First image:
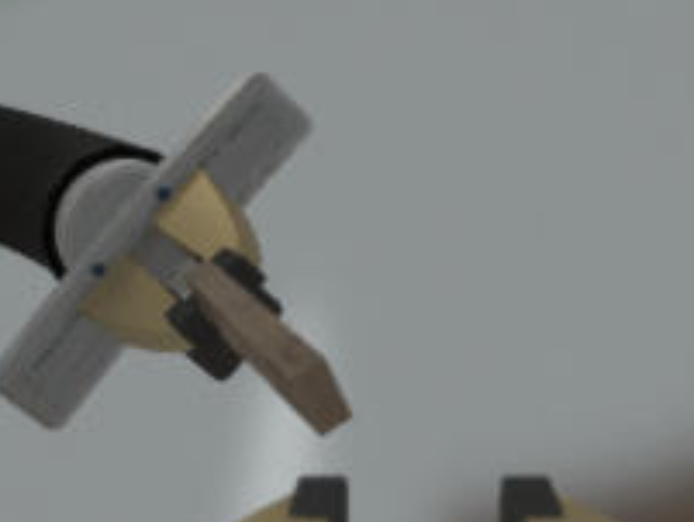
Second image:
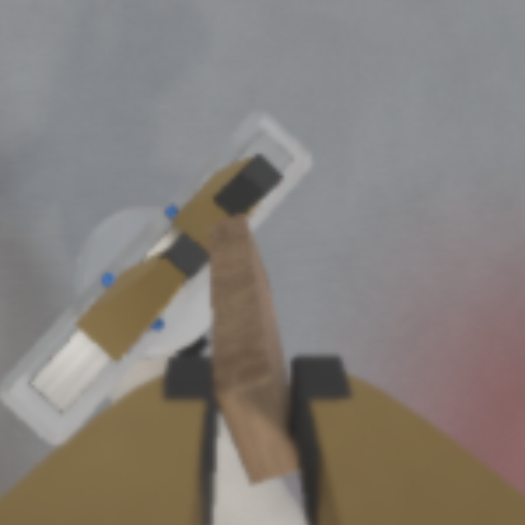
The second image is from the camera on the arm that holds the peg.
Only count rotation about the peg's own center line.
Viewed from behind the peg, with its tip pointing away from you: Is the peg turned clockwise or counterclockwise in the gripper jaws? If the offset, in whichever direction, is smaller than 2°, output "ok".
counterclockwise
